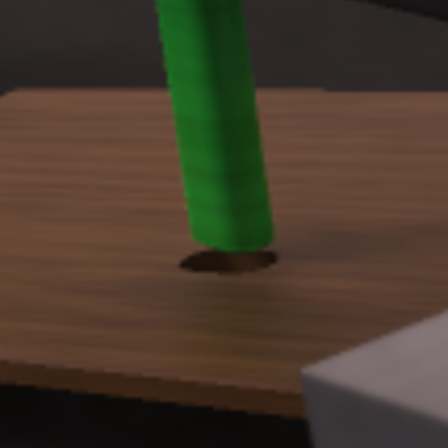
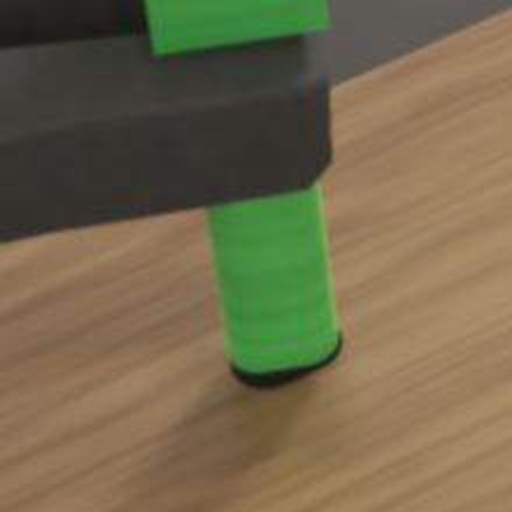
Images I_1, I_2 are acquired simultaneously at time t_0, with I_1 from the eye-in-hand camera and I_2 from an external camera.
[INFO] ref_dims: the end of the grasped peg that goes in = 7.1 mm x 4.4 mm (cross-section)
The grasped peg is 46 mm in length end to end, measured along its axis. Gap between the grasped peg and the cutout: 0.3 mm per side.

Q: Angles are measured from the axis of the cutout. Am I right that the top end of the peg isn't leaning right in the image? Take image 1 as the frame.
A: No
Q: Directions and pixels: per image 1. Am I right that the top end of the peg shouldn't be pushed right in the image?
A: Yes
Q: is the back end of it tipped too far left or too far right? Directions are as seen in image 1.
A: right
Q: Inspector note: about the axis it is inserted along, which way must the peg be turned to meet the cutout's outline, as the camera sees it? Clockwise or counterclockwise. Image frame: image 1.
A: counterclockwise
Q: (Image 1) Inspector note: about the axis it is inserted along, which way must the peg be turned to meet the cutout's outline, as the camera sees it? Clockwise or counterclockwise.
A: counterclockwise
